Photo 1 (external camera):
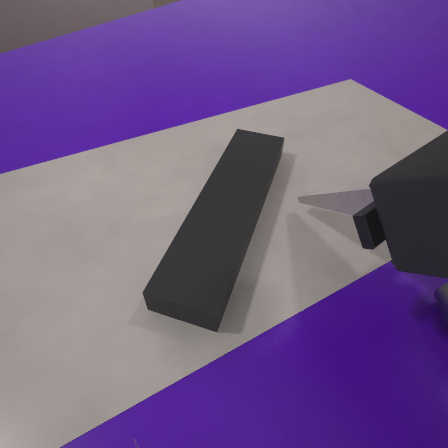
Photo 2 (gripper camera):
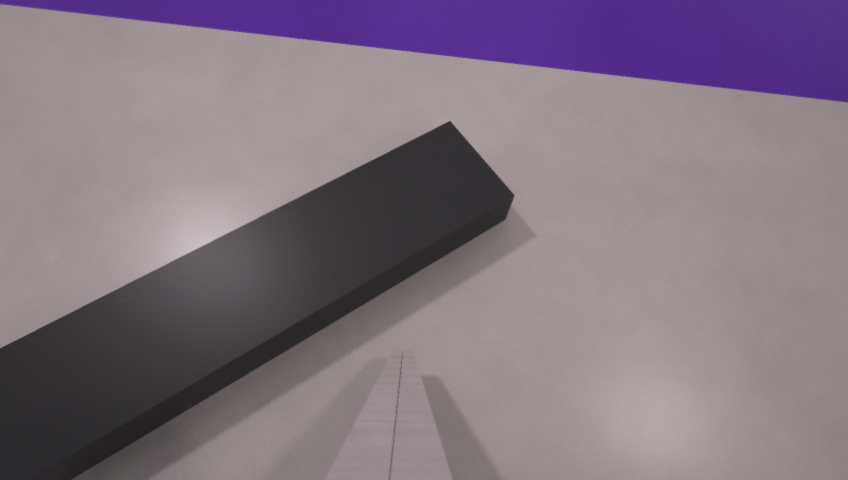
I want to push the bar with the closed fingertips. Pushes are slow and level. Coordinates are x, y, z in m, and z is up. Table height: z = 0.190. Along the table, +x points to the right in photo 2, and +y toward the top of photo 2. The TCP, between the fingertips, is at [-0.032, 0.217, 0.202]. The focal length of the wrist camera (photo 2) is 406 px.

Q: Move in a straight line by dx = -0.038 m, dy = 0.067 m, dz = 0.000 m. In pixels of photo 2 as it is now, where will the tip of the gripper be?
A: [306, 171]

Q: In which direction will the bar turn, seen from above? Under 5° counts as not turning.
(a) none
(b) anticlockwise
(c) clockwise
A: b

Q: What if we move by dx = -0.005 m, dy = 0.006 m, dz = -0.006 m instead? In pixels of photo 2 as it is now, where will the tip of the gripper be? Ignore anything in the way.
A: [389, 340]
